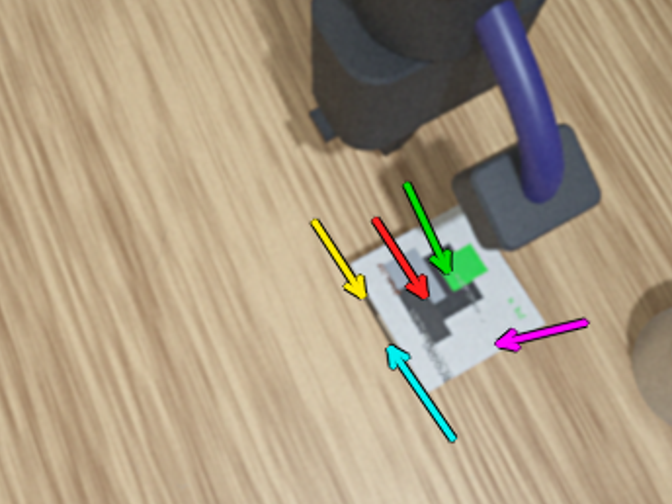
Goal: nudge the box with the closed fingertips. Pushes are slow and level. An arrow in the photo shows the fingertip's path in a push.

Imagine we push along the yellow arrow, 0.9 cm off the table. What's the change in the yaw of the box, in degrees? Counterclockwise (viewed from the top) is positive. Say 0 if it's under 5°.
13
